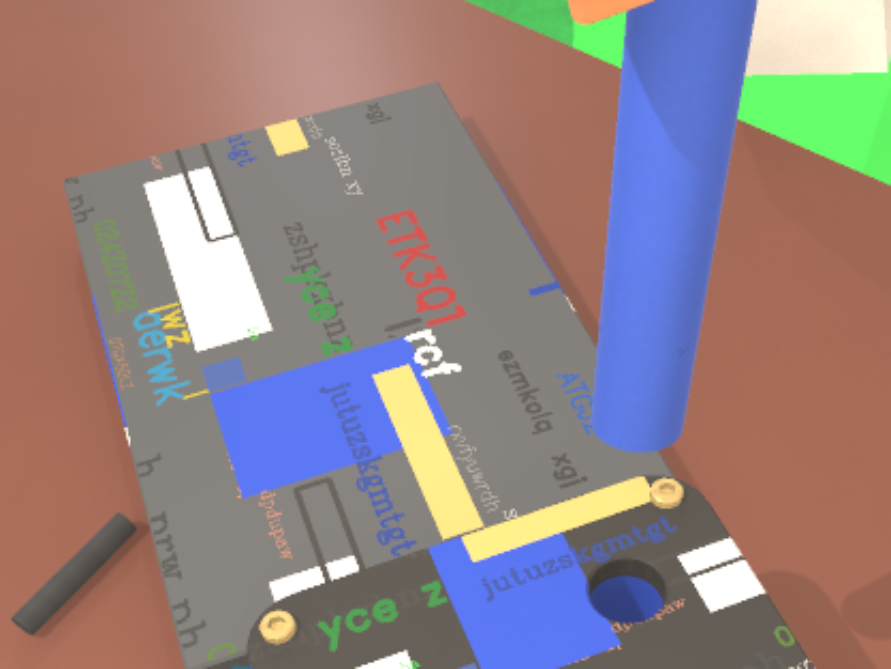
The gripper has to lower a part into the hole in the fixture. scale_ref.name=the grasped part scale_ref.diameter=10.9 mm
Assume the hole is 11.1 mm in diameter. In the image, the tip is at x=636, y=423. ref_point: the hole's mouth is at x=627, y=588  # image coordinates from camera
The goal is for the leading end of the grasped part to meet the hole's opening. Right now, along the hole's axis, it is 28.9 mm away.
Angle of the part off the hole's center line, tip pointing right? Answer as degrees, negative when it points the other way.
-1
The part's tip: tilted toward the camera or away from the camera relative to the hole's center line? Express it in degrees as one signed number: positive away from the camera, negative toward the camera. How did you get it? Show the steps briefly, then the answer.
Tip at x=636, y=423
30 mm back along its center line: x=671, y=156
If it were straight, that would be at x=660, y=188
The difference has a component of 37.2 px away from the camera
At about 6.8 px/mm, that's 37.2 / 6.8 = 5.5 mm
Its top leans asin(5.5 / 30) = 11° that way, so its tip points toward the camera
=> -11
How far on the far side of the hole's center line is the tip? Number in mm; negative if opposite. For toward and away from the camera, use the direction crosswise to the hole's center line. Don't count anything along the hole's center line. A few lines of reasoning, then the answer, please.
Tip at x=636, y=423, hole at x=627, y=588
Gap along the axis ≈ 28.9 mm
Pushed straight in, it lands at x=622, y=567
Its miss has a component of 20.4 px away from the camera
Scale that way ≈ 5.77 px/mm
Offset = 20.4 / 5.77 = 3.5 mm
=> +3.5
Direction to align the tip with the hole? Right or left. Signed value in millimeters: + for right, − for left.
+1.1
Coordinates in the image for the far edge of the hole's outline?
x=631, y=557
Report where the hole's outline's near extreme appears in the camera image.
x=624, y=621
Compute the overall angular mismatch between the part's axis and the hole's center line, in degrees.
11
